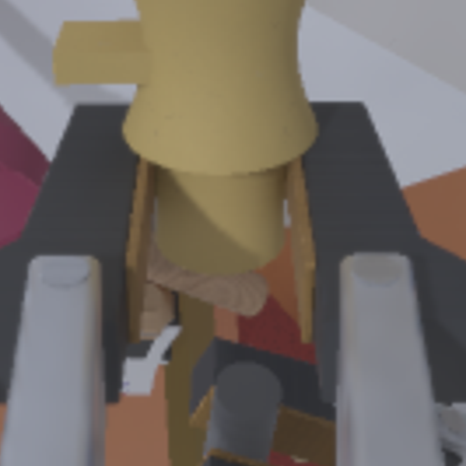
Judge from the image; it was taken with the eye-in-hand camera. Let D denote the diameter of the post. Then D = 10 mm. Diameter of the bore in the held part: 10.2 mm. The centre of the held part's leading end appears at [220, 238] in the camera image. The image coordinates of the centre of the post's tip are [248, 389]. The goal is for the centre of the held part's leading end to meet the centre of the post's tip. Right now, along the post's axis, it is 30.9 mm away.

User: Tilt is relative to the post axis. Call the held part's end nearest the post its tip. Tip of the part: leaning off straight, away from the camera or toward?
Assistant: Toward
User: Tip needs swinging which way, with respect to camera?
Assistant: Away from the camera.
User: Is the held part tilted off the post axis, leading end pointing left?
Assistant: No
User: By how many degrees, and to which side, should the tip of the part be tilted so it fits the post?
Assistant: 8° to the left
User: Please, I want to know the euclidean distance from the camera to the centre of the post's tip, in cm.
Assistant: 16.7 cm
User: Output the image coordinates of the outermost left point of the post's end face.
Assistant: [215, 383]
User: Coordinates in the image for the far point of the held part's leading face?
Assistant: [229, 204]
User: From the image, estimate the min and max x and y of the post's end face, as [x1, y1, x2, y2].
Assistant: [215, 362, 281, 418]
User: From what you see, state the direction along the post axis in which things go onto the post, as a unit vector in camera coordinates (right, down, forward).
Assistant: [-0.11, 0.83, 0.55]
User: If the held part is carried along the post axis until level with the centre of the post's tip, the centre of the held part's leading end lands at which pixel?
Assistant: [198, 389]
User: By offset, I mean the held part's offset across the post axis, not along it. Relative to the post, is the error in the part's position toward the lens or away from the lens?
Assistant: Toward the lens
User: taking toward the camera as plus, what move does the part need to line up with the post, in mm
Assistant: -1.7 mm
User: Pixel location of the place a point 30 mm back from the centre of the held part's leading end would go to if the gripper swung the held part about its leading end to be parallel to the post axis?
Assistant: [248, 51]
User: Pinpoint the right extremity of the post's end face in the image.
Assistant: [281, 395]
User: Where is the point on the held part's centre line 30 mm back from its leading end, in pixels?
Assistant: [220, 26]
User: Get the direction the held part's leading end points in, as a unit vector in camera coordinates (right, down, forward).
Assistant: [0.00, 0.93, 0.38]
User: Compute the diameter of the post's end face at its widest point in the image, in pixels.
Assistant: 68 px
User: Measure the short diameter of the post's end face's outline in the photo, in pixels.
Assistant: 55 px
